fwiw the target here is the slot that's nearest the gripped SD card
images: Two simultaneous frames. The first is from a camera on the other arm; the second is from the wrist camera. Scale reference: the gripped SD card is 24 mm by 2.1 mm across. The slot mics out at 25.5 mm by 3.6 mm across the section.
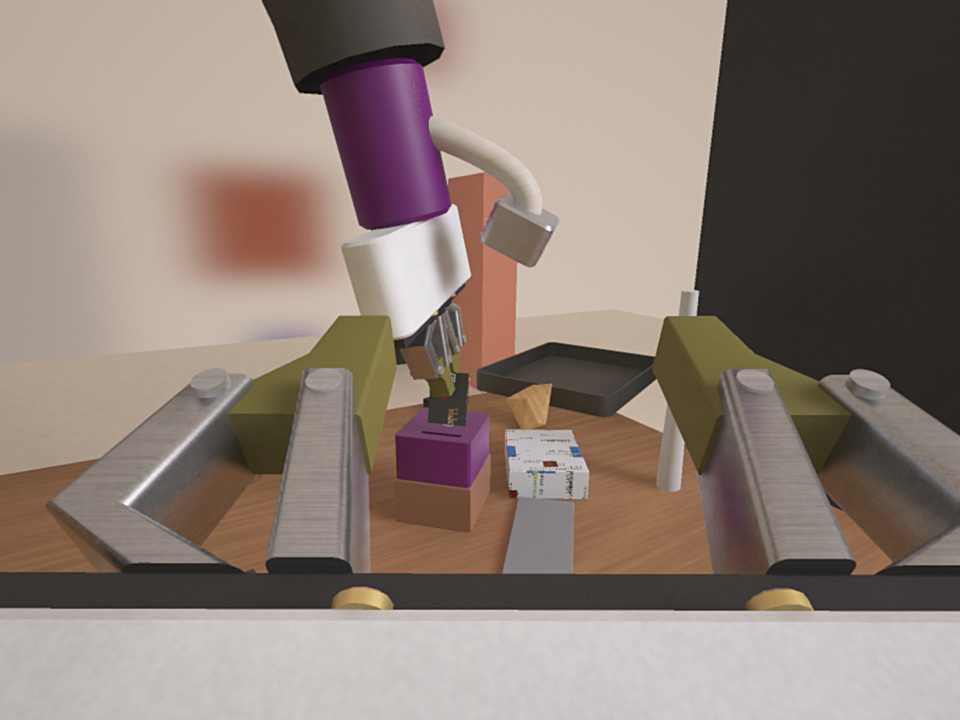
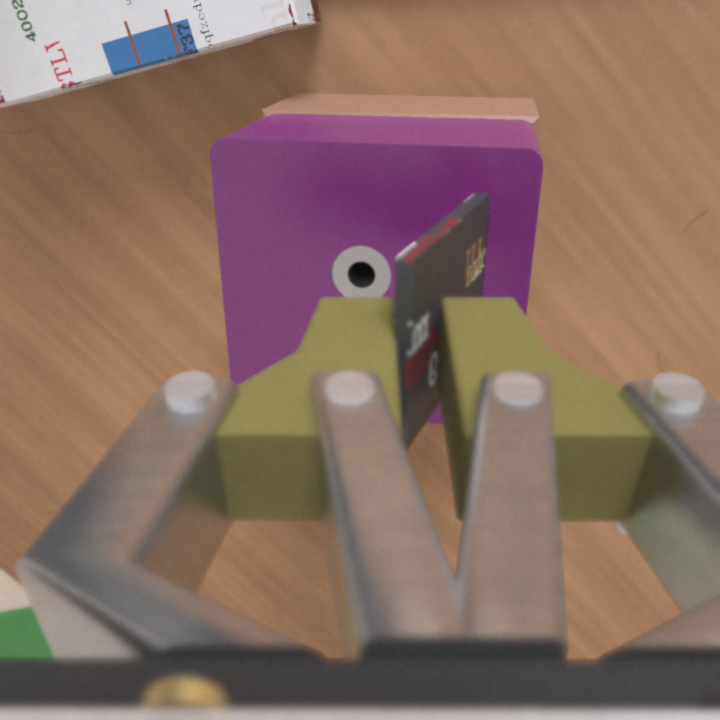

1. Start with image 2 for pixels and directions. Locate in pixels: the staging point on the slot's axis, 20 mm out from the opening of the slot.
(466, 331)

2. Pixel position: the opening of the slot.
(471, 281)

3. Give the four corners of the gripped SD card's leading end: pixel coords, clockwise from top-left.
(475, 192), (490, 193), (477, 346), (464, 344)

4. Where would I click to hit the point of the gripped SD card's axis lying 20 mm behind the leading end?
(434, 321)

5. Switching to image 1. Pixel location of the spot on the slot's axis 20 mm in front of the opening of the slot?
(440, 403)

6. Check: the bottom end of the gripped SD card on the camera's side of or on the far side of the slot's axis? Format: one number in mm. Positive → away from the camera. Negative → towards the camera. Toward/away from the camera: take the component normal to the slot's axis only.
-1.9

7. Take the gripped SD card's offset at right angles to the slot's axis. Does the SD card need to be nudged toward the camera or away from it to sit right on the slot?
Away from it

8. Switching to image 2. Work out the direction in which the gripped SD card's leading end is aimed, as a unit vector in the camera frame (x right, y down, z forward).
[0.40, -0.41, 0.82]

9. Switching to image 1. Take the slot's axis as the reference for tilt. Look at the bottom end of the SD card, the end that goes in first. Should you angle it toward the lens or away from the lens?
away

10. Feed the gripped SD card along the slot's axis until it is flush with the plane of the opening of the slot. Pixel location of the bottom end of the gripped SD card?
(446, 435)

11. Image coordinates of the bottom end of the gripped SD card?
(446, 424)

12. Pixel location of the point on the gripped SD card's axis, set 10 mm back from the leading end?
(447, 407)

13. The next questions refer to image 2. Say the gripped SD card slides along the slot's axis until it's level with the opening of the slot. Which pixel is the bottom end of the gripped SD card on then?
(478, 257)

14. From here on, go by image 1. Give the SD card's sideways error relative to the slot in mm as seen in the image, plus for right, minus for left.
+3.6 mm

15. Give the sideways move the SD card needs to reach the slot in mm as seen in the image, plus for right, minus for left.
-3.6 mm

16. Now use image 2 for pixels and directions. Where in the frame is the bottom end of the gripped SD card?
(476, 272)

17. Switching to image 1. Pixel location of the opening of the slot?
(440, 434)

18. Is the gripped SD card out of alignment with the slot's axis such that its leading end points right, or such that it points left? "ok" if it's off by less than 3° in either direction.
Left

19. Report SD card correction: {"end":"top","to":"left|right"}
{"end":"top","to":"left"}

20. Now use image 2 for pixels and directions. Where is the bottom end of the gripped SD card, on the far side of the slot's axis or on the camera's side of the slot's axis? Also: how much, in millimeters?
4.0 mm to the camera's side

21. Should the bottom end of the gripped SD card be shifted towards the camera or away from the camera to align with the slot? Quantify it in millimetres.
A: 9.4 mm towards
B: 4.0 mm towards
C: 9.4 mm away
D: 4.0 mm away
D
